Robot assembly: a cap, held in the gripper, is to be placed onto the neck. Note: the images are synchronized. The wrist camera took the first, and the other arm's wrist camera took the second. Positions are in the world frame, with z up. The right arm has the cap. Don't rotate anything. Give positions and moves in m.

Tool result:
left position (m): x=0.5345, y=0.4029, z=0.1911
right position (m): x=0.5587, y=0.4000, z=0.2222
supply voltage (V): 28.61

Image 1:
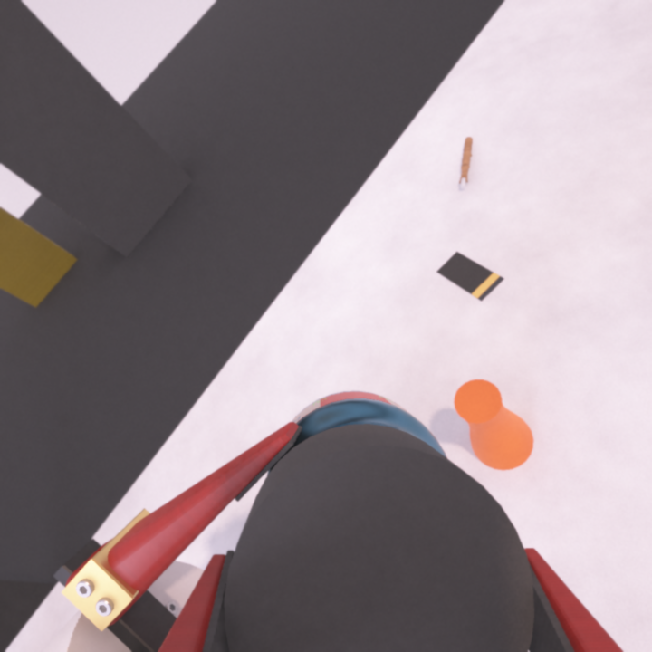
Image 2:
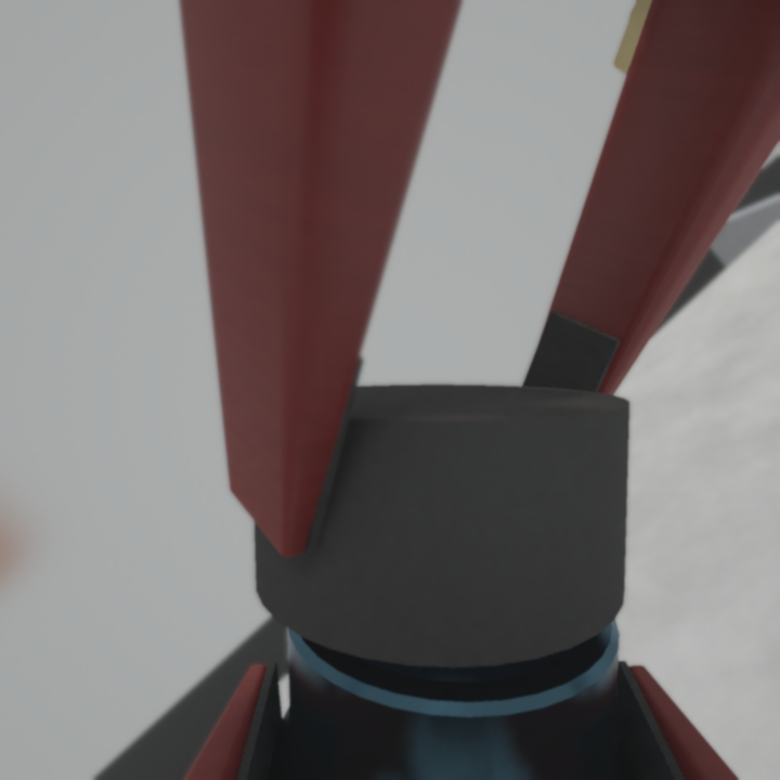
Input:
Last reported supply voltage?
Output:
28.61 V
